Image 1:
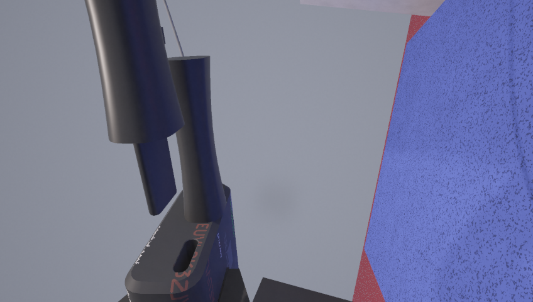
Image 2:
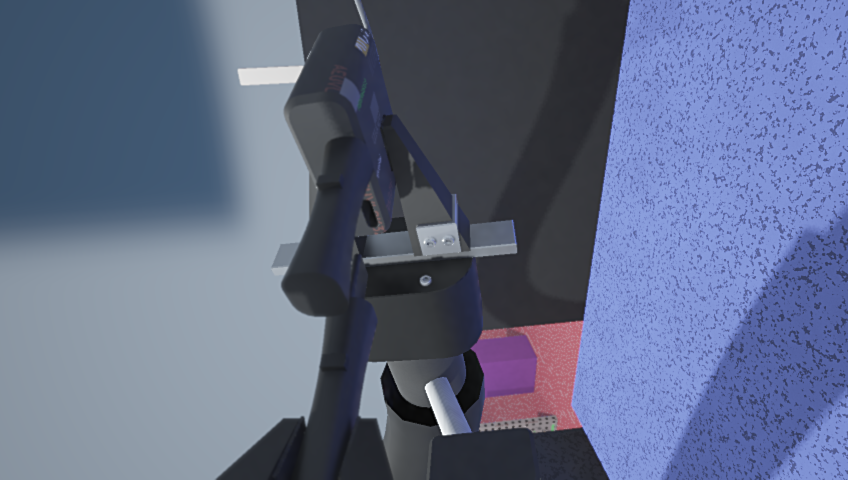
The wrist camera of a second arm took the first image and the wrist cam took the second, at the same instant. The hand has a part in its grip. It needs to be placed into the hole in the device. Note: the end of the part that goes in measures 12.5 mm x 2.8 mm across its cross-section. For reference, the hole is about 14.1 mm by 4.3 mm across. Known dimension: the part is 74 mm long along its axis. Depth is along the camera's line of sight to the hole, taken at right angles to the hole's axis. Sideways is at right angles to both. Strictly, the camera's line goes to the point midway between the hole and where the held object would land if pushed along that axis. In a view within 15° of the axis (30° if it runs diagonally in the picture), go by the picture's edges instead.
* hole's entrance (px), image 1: (186, 254)
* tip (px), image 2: (361, 265)
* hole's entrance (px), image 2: (369, 214)
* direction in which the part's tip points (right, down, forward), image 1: [0.05, 0.93, 0.37]
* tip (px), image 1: (164, 202)
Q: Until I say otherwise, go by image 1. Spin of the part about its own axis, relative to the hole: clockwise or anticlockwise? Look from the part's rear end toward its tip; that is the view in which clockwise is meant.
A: clockwise
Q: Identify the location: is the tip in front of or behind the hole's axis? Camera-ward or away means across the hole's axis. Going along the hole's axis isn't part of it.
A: in front
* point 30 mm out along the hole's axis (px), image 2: (358, 279)
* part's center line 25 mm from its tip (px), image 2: (349, 328)
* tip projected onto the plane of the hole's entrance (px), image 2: (368, 222)
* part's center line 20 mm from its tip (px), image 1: (149, 129)
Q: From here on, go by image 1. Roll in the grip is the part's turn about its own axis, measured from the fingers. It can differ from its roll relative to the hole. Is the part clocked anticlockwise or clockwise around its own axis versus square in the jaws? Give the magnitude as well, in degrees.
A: anticlockwise, 2°
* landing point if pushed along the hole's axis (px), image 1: (176, 264)
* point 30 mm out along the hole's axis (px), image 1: (169, 163)
